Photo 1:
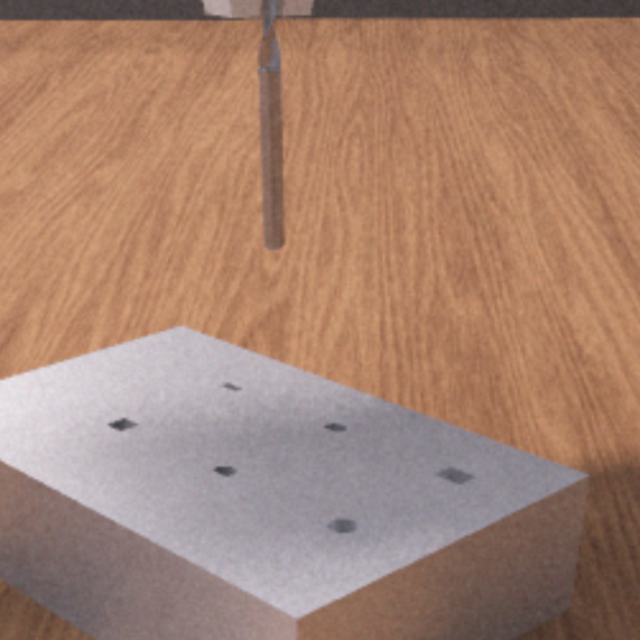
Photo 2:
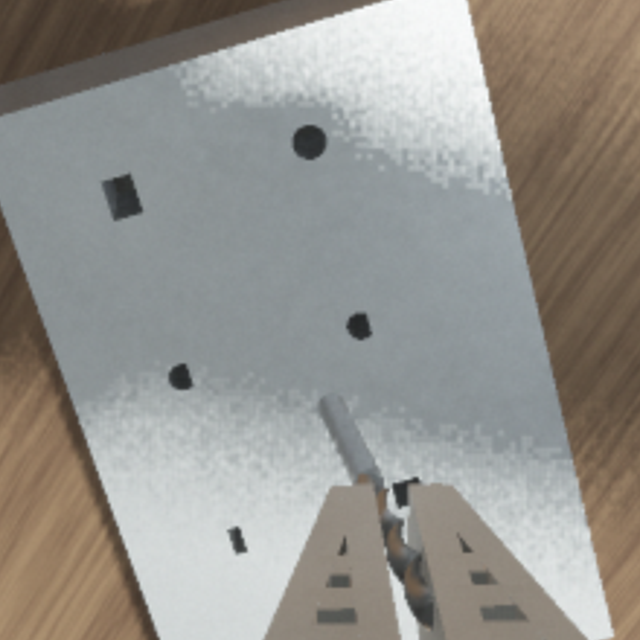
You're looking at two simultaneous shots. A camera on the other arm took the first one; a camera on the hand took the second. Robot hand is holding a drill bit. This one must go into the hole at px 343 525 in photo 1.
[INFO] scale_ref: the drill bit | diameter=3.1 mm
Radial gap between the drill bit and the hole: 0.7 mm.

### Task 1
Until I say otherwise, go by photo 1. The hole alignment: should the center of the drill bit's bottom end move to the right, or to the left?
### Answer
right

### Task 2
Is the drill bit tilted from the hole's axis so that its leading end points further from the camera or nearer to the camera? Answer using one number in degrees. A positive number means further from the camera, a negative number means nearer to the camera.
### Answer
+5

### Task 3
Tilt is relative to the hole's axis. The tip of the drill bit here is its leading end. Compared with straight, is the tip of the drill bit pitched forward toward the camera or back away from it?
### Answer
The tip is pitched back away from the camera.

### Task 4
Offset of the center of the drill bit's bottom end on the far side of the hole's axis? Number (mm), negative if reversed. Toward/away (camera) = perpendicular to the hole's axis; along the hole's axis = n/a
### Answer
+19.1

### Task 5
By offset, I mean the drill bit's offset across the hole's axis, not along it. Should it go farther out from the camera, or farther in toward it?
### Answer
Farther in toward the camera, 19.1 mm.

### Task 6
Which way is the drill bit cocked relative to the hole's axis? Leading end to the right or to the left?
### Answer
right
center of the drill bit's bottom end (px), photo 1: (274, 246)
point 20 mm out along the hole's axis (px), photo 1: (348, 396)
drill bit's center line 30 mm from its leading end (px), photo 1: (268, 23)
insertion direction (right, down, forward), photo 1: [0.02, 0.84, 0.54]
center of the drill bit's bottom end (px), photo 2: (331, 405)
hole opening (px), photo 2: (309, 142)
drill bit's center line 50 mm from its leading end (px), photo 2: (422, 593)
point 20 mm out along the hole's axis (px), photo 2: (321, 181)
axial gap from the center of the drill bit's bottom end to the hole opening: 35.2 mm
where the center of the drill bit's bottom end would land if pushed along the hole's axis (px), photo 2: (309, 305)
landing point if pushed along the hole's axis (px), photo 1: (272, 469)

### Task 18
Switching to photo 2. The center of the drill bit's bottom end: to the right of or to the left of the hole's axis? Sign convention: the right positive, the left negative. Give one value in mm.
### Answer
-5.3

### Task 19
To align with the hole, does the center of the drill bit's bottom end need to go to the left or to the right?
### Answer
right
